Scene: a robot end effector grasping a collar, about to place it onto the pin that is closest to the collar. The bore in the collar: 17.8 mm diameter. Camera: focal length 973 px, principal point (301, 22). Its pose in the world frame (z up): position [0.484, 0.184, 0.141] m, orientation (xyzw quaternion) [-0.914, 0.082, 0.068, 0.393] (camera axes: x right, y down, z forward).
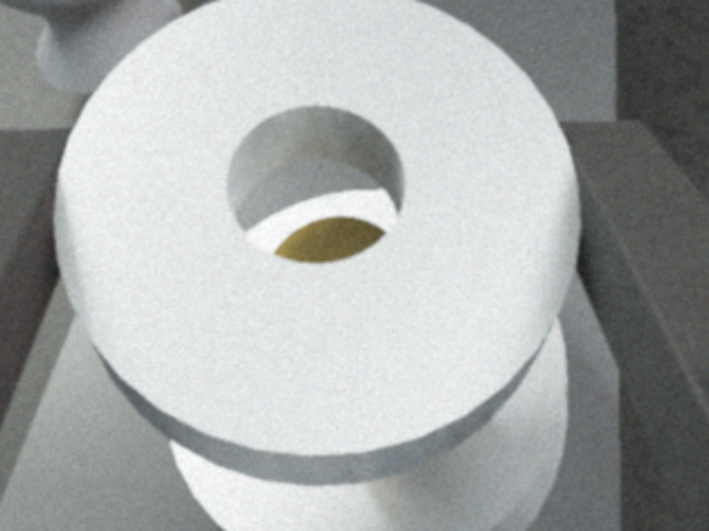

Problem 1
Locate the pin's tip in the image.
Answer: (332, 272)
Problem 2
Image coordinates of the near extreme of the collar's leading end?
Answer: (387, 477)
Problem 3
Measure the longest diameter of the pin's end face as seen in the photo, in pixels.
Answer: 129
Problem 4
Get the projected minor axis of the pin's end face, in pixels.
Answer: 111
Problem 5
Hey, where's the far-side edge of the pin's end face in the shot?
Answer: (316, 221)
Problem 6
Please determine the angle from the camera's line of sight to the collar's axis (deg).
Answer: 26
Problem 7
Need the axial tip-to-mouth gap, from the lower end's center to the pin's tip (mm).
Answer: 9
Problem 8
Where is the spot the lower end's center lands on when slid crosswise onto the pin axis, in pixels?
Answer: (319, 229)
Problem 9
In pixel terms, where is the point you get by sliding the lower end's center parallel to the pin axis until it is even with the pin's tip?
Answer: (329, 272)
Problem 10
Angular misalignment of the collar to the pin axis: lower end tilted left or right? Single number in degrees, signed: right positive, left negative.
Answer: -8
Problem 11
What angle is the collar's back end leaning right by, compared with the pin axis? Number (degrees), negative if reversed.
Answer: 8
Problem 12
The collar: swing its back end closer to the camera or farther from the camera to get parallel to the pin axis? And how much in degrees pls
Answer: 10° farther
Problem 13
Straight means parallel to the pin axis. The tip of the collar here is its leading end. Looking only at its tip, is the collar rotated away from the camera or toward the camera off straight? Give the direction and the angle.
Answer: Away from the camera, 10°
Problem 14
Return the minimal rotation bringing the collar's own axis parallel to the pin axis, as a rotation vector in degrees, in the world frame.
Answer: [-8, -9, 0]
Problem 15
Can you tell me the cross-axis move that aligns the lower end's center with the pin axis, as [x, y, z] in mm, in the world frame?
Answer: [0.3, 0.0, 0.0]
